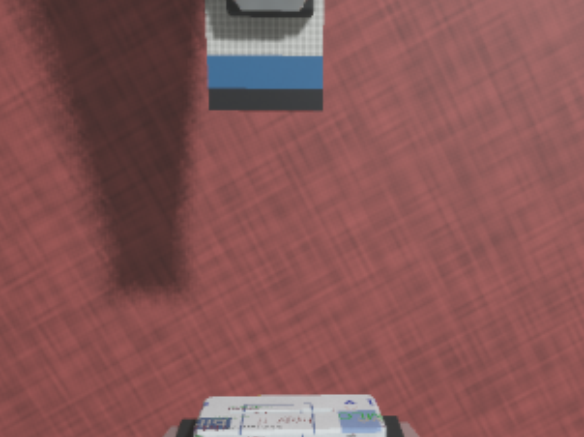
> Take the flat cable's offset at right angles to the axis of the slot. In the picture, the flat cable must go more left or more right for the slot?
More right

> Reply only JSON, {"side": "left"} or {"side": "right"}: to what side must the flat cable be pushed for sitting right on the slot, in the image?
{"side": "right"}

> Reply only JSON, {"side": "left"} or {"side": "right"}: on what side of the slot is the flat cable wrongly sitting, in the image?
{"side": "left"}
